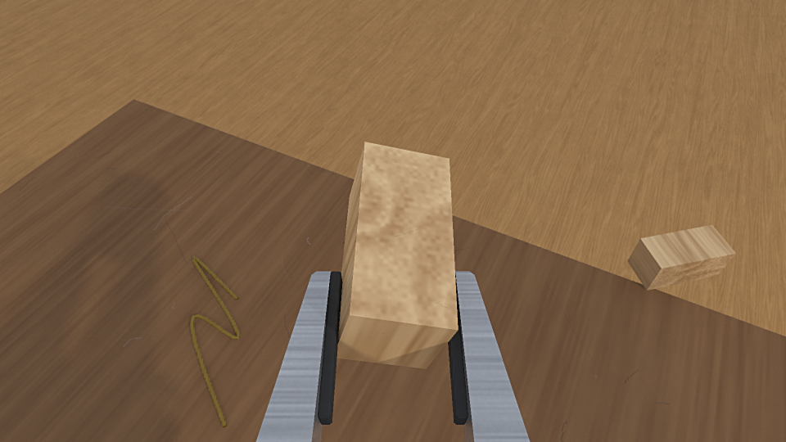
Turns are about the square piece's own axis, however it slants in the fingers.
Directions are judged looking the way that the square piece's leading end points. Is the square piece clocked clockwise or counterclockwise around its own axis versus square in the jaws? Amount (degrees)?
13.9° clockwise
